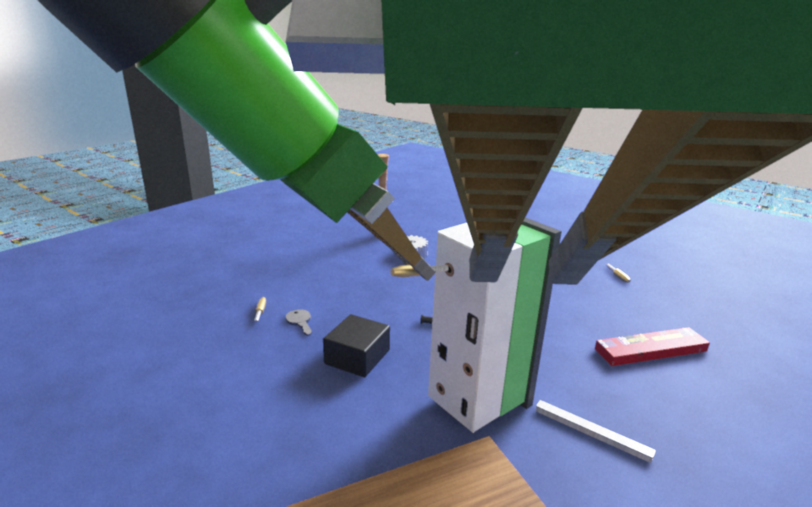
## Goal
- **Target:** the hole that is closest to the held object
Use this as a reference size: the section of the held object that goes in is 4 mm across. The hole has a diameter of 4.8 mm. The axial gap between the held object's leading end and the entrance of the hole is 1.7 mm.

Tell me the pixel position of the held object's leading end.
(447, 267)

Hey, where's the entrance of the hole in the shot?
(449, 269)

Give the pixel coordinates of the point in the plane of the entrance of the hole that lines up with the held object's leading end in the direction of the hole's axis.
(449, 267)

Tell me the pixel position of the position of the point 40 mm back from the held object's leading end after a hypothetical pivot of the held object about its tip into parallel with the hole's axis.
(399, 284)

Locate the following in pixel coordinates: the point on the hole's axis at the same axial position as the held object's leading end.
(447, 270)

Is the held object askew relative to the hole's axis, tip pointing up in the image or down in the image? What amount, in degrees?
down, 12°

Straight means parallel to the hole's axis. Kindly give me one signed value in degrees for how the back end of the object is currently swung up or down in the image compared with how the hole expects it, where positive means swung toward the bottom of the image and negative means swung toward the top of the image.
-12°

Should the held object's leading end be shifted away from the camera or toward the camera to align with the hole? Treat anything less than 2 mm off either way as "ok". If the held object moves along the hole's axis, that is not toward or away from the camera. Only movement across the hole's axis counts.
ok
